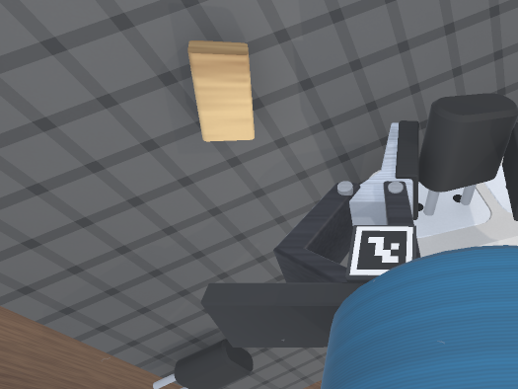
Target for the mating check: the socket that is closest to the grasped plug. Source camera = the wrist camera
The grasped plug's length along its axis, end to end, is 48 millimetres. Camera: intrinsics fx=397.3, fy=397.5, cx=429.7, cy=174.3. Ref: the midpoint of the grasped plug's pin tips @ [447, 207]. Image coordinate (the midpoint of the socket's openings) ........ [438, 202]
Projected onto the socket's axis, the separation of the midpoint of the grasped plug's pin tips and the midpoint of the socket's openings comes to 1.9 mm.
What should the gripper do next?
Swing the grasped plug's back end 5.4° left and 5.9° to the near side, pivoting on its tip. Roll it 11.3° clockwise, as seen from its back end. Move the grasped plug 4.0 mm left and 4.1 mm to the far side. Then slide it straight in.

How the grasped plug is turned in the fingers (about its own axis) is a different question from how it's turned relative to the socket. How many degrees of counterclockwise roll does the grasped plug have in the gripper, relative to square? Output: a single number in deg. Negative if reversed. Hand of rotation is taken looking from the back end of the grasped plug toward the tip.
32.1

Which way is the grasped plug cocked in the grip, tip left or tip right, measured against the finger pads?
Left

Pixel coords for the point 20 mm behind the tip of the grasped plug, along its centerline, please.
[458, 168]

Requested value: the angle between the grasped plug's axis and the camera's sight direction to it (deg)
51.7°

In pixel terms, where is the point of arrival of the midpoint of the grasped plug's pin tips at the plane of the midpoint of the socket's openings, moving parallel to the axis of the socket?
[446, 211]

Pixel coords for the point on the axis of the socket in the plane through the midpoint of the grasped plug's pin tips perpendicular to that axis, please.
[439, 199]
